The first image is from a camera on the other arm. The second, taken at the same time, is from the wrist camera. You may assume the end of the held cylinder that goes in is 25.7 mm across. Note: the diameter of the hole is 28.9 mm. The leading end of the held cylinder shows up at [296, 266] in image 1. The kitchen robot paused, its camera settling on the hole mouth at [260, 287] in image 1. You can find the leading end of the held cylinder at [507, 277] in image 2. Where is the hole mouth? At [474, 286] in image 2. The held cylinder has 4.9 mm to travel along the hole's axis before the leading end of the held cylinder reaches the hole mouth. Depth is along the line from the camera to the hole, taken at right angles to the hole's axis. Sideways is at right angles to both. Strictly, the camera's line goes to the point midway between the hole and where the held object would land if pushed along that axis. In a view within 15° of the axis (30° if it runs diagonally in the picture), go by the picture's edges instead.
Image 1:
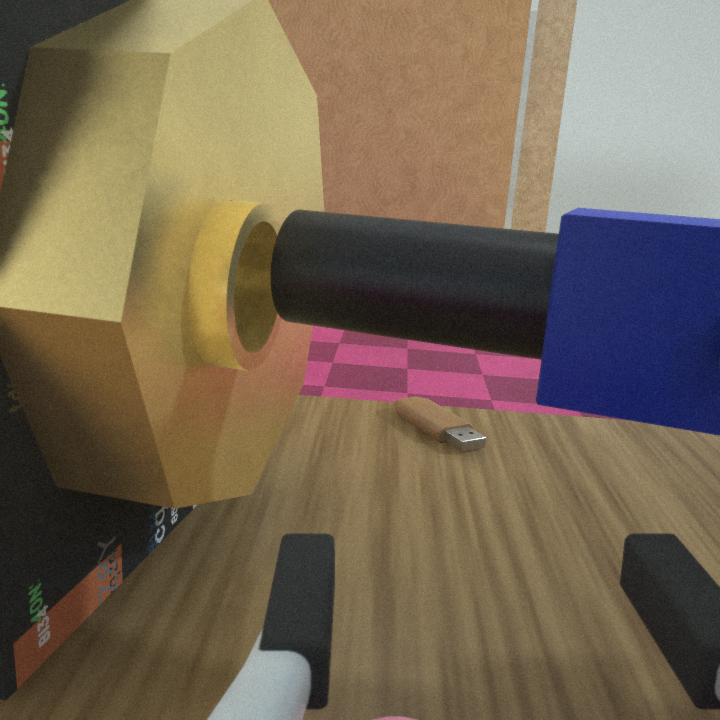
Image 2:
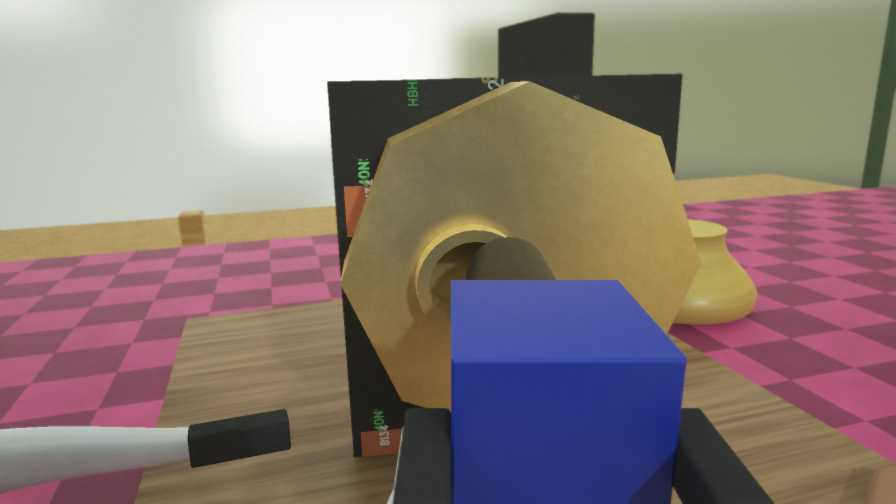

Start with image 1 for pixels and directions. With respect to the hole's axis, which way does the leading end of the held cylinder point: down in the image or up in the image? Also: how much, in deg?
1° up
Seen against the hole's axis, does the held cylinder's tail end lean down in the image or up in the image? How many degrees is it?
1° down
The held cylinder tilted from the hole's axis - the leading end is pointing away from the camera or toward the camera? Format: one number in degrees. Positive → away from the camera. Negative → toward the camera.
7
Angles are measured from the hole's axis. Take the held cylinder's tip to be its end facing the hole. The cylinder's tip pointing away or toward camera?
away
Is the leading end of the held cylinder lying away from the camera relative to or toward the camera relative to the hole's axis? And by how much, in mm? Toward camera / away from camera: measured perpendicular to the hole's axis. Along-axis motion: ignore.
8.8 mm away
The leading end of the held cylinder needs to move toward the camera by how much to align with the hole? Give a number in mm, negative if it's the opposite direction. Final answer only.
8.8
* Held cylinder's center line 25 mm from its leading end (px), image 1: [400, 279]
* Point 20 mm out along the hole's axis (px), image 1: [348, 297]
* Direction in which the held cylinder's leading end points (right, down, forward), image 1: [-0.94, -0.15, 0.32]
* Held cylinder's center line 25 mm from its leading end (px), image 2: [515, 304]
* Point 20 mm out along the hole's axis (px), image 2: [485, 307]
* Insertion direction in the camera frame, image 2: [-0.12, -0.26, 0.96]
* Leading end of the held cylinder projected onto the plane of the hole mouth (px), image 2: [504, 272]
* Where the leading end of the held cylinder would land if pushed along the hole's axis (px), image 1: [275, 264]
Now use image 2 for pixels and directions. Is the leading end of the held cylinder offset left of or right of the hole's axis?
Right
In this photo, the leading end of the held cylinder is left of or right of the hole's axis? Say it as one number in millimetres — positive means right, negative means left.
10.4
